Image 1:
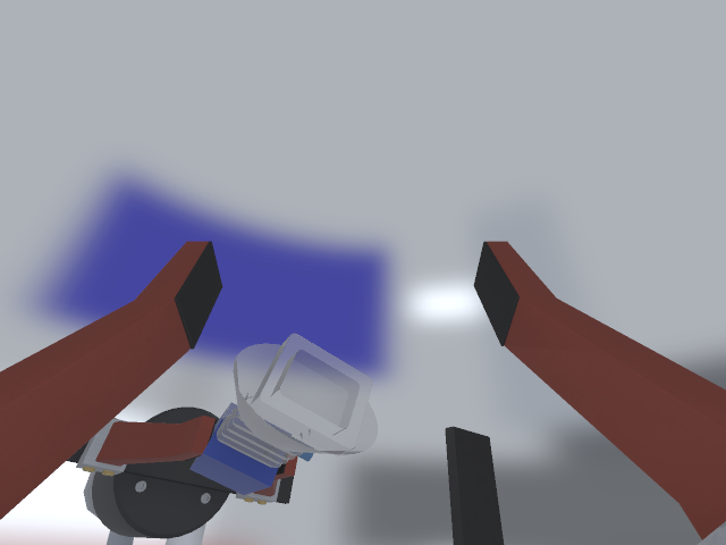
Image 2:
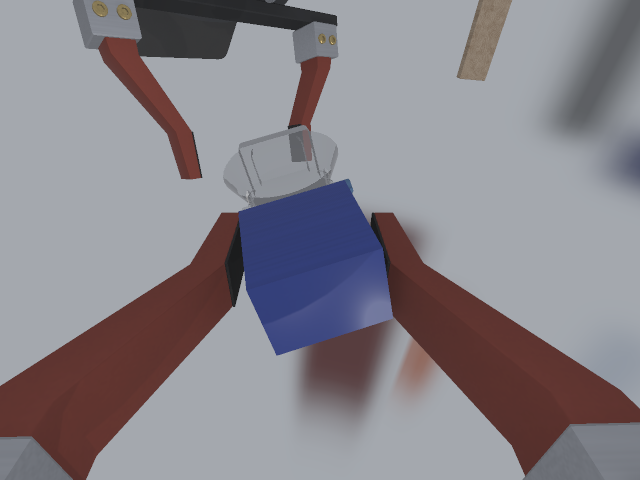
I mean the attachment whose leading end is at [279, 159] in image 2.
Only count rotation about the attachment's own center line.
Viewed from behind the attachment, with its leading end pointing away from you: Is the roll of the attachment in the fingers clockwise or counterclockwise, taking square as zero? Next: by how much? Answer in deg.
Counterclockwise, 14 degrees
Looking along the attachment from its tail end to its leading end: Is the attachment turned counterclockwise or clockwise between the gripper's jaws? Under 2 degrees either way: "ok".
Counterclockwise
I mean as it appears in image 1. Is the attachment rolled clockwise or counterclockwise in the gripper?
Clockwise
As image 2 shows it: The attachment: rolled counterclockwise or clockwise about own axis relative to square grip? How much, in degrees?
Counterclockwise, 14 degrees
